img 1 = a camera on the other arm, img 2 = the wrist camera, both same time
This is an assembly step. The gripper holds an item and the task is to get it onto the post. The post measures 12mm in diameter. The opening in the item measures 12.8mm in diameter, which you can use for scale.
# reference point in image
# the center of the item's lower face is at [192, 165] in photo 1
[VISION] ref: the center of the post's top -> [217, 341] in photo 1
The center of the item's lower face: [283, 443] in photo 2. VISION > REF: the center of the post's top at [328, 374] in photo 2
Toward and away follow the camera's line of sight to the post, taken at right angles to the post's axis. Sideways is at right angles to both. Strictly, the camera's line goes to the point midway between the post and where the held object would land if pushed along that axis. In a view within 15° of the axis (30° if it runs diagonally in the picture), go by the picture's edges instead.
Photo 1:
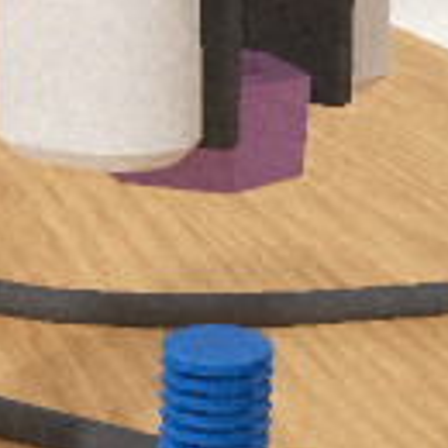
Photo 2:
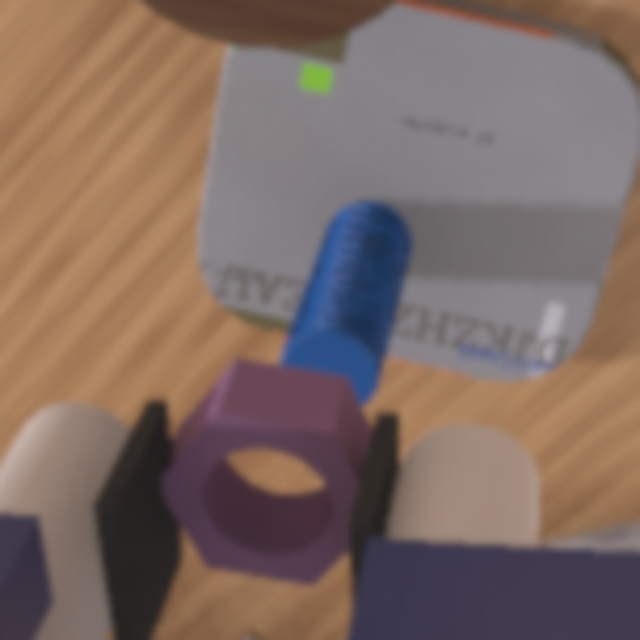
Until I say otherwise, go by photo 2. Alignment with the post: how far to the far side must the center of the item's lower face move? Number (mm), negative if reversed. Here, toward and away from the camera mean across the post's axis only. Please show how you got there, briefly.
Photo 2: leading end at [283, 443], post at [328, 374]
Photo 1: leading end at [192, 165], post at [217, 341]
Let g be the gap along the axis, d the offset away from photo 2's camera, and s the offset to the right in photo 2
s ≈ -2.4 mm
In photo 2 it looks 8.1 mm out along the axis: 0.53 g + 0.85 d + 0.01 s = 8.1
In photo 1 it looks 17.4 mm out along the axis: 0.94 g - 0.24 d + 0.23 s = 17.4
Solving: g = 18.6 mm, d = -2.0 mm
Final answer: +2.0

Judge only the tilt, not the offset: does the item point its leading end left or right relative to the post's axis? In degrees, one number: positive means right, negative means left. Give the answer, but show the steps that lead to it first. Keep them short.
Leading end at [283, 443]
10 mm back along its center line: [267, 502]
If it were straight, that would be at [266, 499]
The difference has a component of 1.9 px right
At about 10.28 px/mm, that's 1.9 / 10.28 = 0.2 mm
Its rear end leans asin(0.2 / 10) = 1° that way, so its leading end points left
Final answer: -1
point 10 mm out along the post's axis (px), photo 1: [220, 248]
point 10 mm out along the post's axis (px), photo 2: [314, 421]
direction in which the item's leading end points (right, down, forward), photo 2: [-0.03, -0.53, 0.85]
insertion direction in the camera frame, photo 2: [-0.02, -0.50, 0.87]
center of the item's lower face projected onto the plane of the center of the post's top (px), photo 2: [312, 354]
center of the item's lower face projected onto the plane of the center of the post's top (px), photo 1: [187, 341]

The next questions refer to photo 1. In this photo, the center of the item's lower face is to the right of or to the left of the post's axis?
left
